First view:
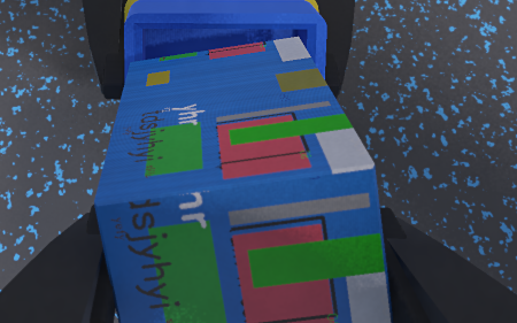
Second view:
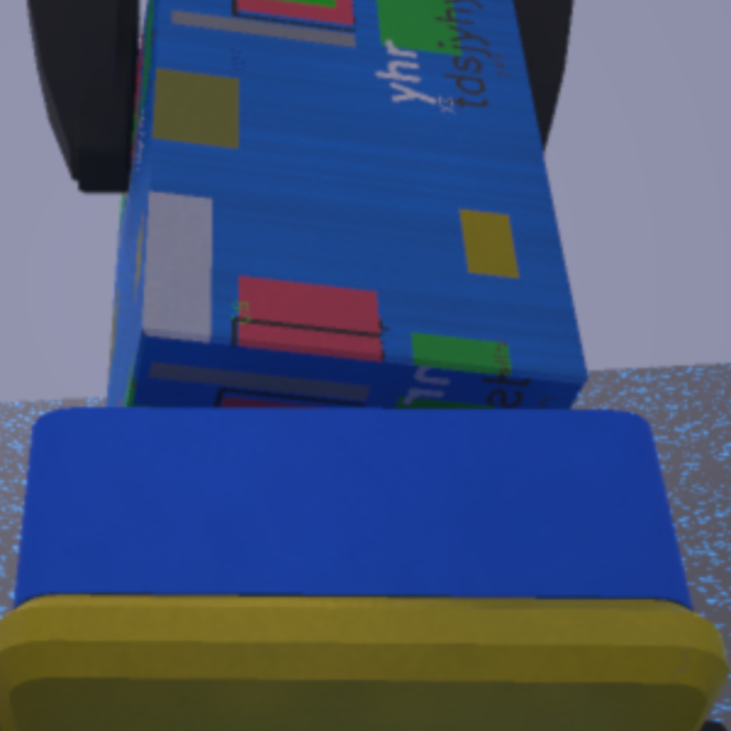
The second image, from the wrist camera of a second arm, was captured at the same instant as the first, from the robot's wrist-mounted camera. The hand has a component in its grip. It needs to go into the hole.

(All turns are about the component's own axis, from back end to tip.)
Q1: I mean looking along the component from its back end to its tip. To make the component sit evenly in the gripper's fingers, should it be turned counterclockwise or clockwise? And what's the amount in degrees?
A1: Clockwise, 9 degrees
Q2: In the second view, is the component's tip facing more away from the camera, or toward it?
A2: Toward
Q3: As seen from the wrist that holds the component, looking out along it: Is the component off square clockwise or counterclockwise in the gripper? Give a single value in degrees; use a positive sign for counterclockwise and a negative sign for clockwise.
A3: +9
